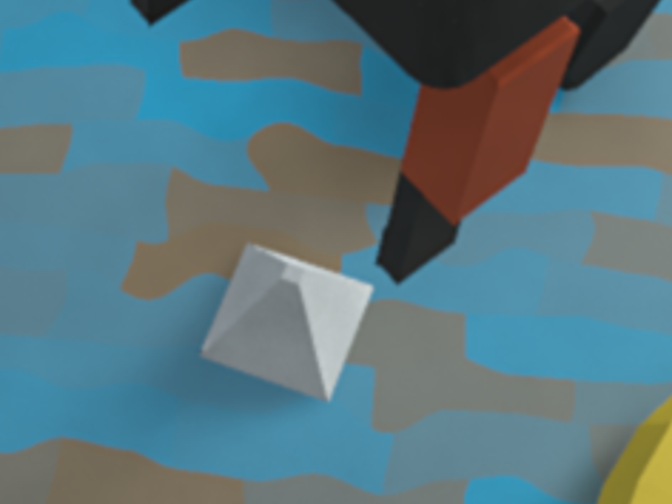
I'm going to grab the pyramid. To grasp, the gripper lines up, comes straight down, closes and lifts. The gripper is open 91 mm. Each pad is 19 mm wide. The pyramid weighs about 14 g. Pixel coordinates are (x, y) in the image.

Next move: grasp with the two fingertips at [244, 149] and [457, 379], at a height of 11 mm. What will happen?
It slips out of the fingers as they lift.
